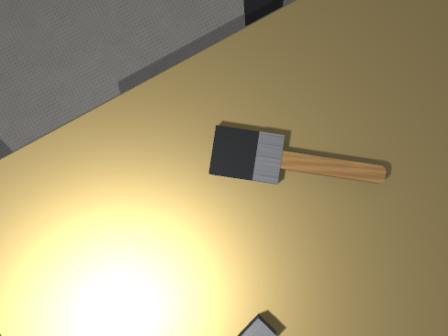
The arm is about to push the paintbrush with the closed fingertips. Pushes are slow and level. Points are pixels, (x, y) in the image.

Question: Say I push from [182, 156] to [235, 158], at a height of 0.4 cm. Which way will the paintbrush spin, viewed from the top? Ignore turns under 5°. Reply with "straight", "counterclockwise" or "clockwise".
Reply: straight
